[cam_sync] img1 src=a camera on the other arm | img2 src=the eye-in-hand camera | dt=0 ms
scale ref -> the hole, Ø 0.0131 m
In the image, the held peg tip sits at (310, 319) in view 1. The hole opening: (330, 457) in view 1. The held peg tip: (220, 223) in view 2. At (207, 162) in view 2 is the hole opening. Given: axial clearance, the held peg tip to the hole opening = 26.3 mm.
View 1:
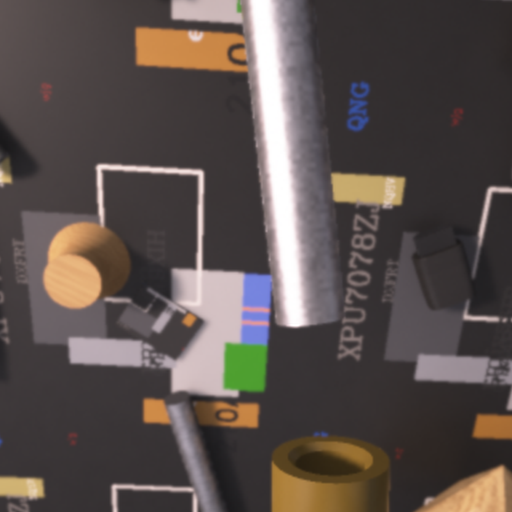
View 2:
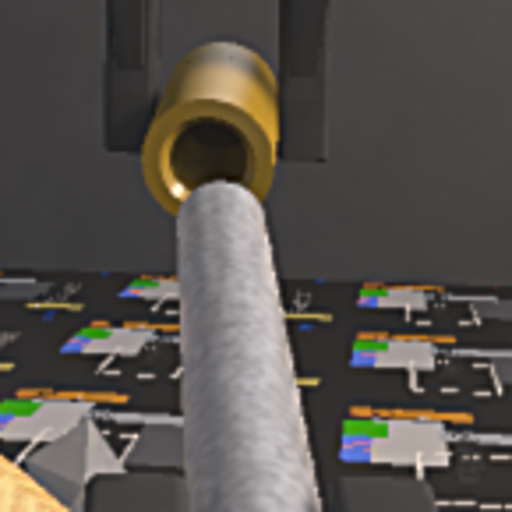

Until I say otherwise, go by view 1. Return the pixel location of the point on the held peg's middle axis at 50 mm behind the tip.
(280, 35)

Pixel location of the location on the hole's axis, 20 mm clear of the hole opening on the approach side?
(331, 353)

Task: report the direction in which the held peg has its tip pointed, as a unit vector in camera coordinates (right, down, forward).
[0.11, 0.99, 0.10]

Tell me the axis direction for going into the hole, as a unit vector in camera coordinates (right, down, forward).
[0.00, 0.99, 0.13]

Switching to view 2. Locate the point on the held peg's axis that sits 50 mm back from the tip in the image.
(242, 414)

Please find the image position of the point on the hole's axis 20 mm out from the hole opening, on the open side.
(198, 207)

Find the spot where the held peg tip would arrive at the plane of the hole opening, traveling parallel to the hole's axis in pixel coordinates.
(230, 163)

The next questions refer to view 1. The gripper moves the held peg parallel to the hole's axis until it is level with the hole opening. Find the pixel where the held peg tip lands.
(309, 457)

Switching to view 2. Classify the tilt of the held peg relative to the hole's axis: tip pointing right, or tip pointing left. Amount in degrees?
left, 6.4°

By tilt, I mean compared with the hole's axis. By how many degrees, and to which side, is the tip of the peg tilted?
6.4° to the left

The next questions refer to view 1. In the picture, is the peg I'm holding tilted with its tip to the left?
No

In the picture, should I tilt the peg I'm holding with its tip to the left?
Yes
